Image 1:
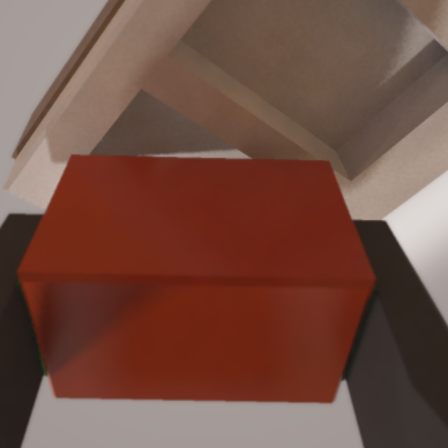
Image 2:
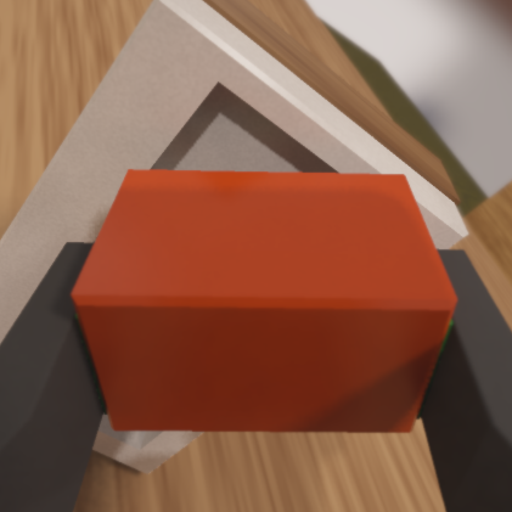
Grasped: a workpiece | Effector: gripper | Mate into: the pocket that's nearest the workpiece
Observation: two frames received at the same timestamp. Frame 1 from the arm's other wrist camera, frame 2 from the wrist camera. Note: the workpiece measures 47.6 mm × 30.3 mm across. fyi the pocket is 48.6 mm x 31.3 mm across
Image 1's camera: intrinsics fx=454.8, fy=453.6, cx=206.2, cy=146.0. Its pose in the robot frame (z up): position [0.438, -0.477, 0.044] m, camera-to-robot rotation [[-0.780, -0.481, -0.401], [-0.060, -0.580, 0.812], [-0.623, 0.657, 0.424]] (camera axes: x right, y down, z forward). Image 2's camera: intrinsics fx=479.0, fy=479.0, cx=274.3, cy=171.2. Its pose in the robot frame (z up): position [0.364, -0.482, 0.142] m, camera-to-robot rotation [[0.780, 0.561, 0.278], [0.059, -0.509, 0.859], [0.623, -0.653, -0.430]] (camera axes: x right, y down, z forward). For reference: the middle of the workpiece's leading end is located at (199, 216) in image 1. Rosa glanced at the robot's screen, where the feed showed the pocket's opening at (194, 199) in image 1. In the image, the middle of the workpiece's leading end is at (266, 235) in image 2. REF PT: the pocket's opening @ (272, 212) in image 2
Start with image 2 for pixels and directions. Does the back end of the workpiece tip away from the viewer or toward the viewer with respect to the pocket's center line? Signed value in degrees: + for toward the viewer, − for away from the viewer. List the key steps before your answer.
If it were straight, the workpiece would be seen about 38° from end-on
It's seen about 41° from end-on
Its back end leans 41 - 38 = 3° away from the viewer, so its leading end points toward the viewer
Answer: -3

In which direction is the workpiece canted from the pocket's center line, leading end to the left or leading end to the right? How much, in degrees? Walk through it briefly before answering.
Leading end at (266, 235)
20 mm back along its center line: (264, 320)
If it were straight, that would be at (256, 315)
The difference has a component of 8.9 px to the right
At about 6.43 px/mm, that's 8.9 / 6.43 = 1.4 mm
Its back end leans asin(1.4 / 20) = 4° that way, so its leading end points to the left
Answer: left, 4 deg

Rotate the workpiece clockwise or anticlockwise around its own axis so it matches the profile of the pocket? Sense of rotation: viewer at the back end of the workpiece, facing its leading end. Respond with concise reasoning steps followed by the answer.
Across its leading end, its midline runs from (145, 233) to (385, 237)
Matched to the pocket, that would run from (162, 173) to (353, 287)
So it's rolled about 37° anticlockwise
Answer: clockwise
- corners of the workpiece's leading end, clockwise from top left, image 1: (77, 155), (322, 161), (301, 267), (94, 262)
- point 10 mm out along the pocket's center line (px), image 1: (196, 233)
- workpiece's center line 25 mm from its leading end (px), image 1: (196, 322)
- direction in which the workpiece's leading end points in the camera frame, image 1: [0.00, -0.54, 0.84]
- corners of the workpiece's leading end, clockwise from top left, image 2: (135, 170), (397, 175), (375, 289), (154, 286)
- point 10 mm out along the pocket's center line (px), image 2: (268, 244)
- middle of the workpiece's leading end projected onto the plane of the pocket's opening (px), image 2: (268, 216)
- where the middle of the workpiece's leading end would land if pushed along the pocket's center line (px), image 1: (197, 195)

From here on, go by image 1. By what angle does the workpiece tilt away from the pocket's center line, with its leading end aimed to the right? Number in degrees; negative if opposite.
4

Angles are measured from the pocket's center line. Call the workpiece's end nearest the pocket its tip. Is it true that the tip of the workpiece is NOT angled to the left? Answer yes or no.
yes
